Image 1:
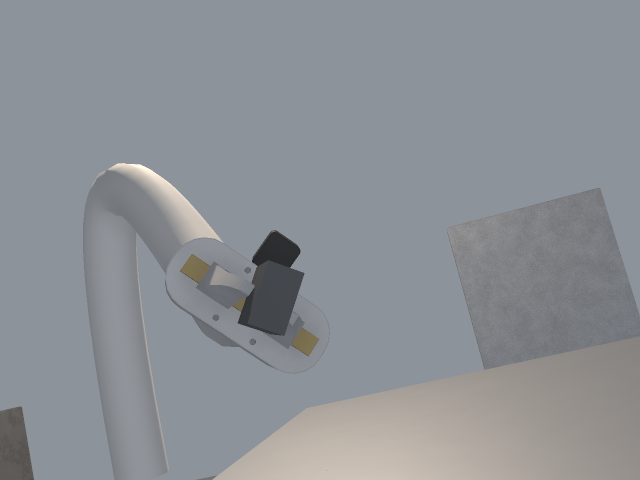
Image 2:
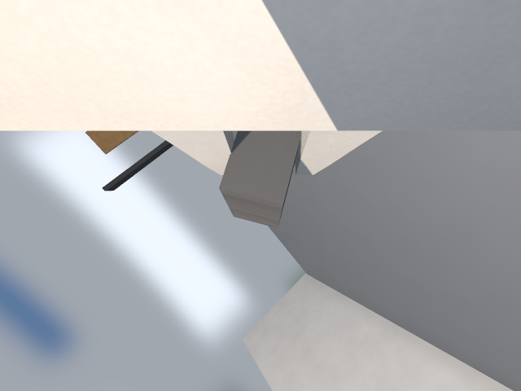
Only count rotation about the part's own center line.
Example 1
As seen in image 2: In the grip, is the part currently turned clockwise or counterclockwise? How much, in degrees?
clockwise, 15 deg
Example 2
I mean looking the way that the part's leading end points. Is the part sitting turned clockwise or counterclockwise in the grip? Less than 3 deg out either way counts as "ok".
clockwise
